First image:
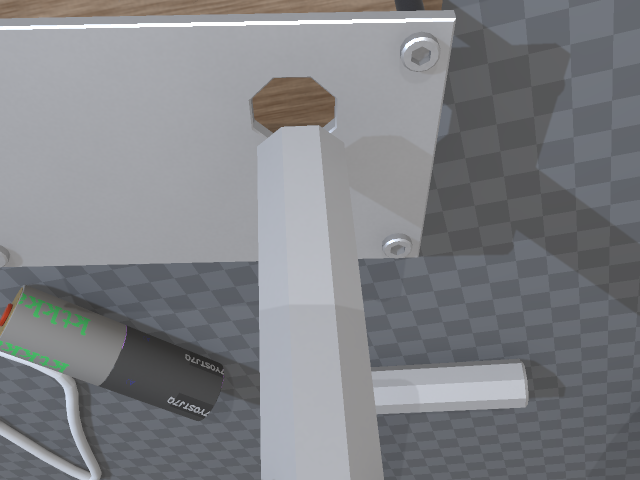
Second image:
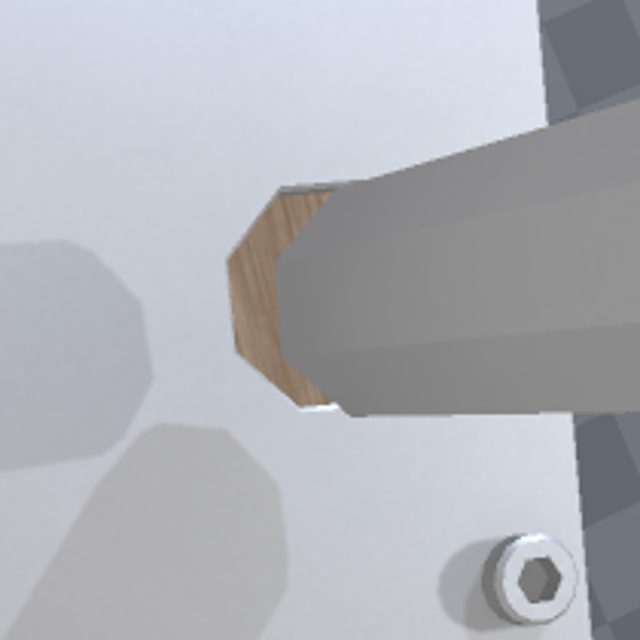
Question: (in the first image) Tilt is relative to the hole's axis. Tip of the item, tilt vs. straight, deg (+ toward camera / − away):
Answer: 6.6°

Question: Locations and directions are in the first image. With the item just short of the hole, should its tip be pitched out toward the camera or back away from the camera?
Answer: Back away from the camera

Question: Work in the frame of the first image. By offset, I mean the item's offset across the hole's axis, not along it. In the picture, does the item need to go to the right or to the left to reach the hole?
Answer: It needs to go to the left.

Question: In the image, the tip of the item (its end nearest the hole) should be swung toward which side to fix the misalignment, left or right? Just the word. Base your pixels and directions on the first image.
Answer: right

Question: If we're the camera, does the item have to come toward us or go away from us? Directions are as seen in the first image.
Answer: toward us
